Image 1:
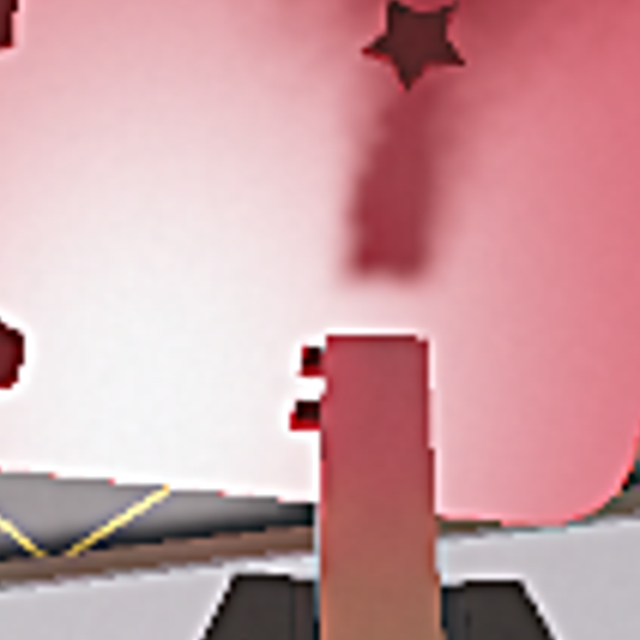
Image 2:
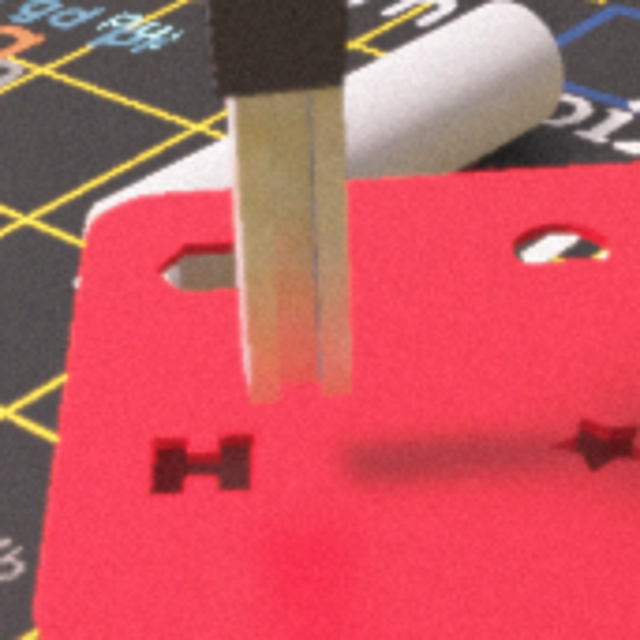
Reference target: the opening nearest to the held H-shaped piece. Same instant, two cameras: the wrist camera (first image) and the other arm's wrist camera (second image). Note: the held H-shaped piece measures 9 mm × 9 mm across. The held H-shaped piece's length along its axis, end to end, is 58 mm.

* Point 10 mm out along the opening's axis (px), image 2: [194, 372]
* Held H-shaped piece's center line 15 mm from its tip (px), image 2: [289, 224]
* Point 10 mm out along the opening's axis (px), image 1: [348, 456]
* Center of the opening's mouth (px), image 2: [202, 462]
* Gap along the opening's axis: 9.9 mm
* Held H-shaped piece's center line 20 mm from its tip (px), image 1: [374, 516]
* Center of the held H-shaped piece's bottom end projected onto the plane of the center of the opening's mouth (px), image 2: [301, 462]
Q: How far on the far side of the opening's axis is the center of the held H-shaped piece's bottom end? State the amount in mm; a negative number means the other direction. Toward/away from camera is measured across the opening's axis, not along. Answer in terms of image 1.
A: -9.0
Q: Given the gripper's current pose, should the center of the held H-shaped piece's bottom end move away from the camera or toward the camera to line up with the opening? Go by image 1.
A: Away
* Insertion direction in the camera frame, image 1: [0.07, -0.66, 0.75]
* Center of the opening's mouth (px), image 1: [347, 393]
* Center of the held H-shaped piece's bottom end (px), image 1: [372, 376]
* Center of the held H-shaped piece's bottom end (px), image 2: [296, 372]
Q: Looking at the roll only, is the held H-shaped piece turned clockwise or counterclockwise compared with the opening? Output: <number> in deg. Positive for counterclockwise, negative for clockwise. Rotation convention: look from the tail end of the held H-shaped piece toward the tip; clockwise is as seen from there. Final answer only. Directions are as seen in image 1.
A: 6
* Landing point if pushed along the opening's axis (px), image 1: [370, 315]
